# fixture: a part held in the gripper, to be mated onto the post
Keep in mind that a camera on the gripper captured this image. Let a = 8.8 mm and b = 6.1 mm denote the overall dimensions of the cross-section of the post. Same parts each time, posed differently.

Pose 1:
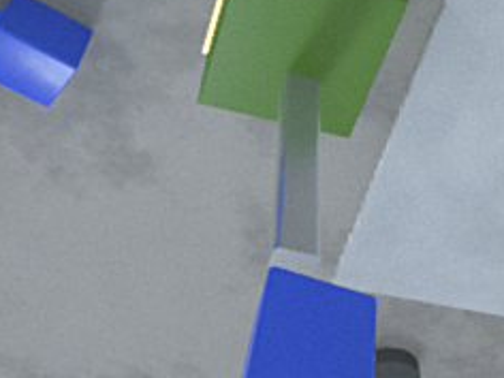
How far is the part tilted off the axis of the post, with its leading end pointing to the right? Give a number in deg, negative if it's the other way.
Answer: +7.3

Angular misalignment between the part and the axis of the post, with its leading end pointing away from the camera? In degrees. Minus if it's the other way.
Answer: +3.5

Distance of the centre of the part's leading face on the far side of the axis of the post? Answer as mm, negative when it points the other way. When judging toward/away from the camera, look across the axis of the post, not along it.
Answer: -6.5

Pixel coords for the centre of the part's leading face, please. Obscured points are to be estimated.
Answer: [314, 309]

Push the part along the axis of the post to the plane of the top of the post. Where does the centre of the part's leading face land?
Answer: [314, 239]

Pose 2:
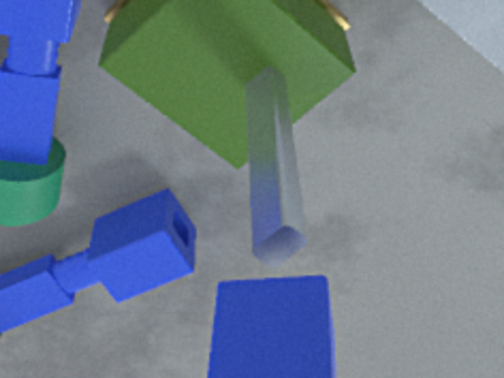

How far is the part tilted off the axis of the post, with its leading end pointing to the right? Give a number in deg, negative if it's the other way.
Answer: +5.8

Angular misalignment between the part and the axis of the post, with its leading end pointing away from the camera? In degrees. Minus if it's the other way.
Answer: -1.2

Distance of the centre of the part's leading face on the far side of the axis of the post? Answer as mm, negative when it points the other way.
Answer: +4.0

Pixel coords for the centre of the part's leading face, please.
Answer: [276, 309]

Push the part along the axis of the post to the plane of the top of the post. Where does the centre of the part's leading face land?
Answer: [273, 264]
